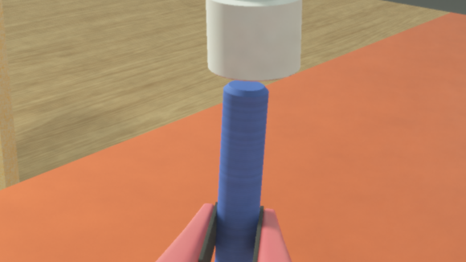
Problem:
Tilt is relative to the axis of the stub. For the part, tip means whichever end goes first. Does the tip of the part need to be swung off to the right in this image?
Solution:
No.
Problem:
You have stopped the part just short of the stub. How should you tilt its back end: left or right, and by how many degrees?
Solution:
Right, 4°
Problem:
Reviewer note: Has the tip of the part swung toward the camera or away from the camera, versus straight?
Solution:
The tip has swung 2° away from the camera.
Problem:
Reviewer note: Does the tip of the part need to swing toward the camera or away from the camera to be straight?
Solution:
The tip needs to swing 2° toward the camera.
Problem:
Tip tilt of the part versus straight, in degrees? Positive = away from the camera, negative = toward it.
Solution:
+2°
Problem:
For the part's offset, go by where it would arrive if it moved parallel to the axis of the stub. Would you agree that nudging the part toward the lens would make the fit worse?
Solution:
Yes
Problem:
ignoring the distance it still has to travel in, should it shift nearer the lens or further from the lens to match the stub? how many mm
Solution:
further from the lens, 7.3 mm
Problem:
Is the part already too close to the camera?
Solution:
Yes
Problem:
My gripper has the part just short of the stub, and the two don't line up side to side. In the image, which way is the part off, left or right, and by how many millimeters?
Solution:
Right, 1.4 mm
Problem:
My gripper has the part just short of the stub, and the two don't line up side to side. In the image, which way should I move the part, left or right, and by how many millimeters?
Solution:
Left, 1.4 mm
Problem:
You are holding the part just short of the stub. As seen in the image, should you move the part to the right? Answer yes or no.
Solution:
No
